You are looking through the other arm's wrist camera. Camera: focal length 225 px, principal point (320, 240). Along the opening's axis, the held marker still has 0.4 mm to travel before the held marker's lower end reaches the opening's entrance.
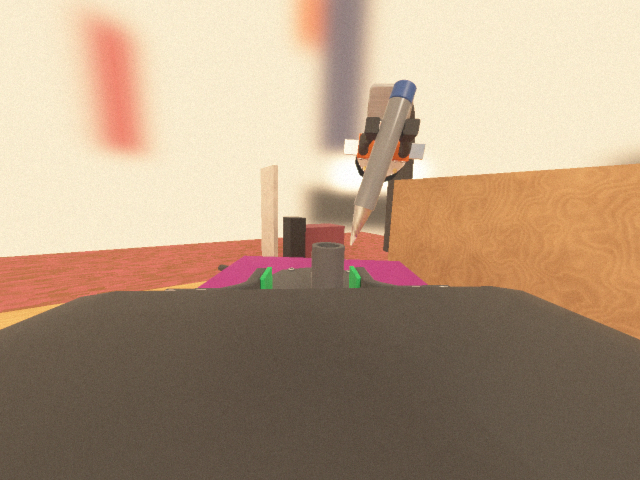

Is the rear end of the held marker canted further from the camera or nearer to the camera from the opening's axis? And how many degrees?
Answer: further, 2 degrees
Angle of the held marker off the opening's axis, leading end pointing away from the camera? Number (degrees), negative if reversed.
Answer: -2
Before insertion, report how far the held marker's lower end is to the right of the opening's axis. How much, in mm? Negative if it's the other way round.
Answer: +16.7
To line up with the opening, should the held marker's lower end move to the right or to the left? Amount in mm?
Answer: left, 16.7 mm
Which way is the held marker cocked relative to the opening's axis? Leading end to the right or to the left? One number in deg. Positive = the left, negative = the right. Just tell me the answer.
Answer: +16
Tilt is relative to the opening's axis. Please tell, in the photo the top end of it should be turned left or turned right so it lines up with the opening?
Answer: left
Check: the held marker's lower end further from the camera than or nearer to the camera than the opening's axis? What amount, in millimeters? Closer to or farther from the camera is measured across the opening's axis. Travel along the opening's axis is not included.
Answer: Can't tell exactly from this view: probably between 10.0 mm nearer and 6.0 mm further. I'd look again from closer, or from another side.
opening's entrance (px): (328, 245)
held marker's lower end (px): (350, 245)
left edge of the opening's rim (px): (317, 244)
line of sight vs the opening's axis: 79 degrees
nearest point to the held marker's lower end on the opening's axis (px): (328, 244)
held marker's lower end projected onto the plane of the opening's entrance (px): (350, 245)
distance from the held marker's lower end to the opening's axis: 16.8 mm
